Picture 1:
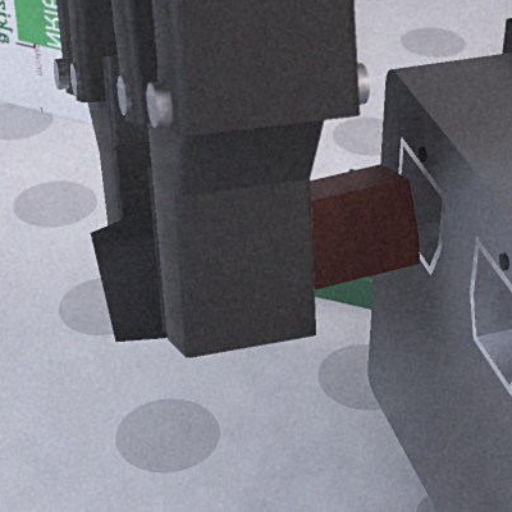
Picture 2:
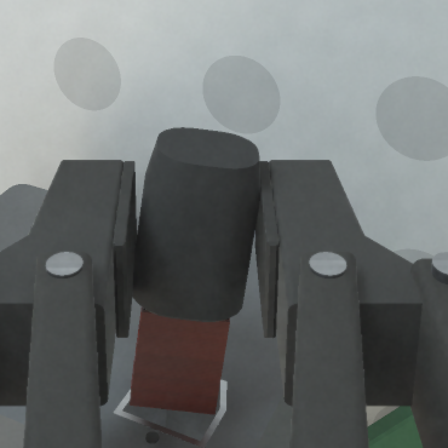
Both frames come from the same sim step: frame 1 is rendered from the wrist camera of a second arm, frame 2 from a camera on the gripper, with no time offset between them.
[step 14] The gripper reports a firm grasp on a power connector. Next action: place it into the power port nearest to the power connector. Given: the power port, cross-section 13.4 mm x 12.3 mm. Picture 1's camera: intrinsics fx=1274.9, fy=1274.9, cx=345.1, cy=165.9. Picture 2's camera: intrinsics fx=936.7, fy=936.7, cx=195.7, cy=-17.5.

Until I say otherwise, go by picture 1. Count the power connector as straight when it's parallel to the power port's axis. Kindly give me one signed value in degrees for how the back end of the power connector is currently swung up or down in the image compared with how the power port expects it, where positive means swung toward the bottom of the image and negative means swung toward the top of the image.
+4°
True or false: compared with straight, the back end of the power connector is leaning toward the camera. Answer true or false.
false
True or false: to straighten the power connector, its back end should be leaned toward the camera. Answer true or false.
true
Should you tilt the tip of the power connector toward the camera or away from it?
away
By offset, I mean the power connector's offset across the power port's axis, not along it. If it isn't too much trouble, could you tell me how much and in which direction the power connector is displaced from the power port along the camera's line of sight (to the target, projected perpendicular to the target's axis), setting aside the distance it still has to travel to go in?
0.9 mm toward the camera
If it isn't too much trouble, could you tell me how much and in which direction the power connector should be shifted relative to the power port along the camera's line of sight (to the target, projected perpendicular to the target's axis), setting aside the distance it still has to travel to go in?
0.9 mm away from the camera
